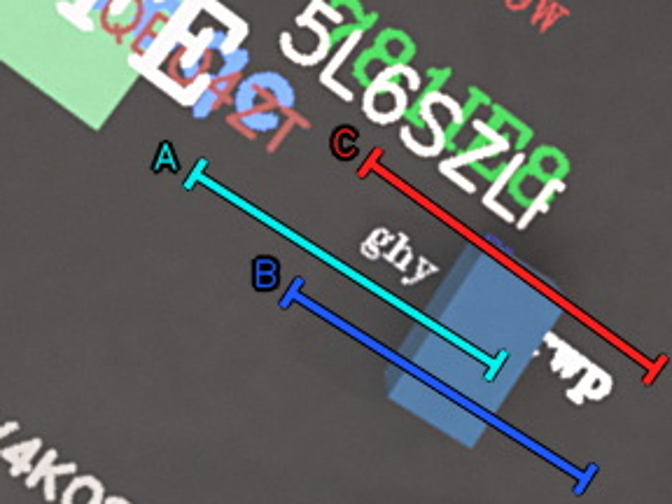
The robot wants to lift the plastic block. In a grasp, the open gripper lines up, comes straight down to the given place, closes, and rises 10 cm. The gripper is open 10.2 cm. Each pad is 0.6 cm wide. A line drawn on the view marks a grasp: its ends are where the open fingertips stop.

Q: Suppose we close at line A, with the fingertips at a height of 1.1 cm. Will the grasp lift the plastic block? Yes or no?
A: No
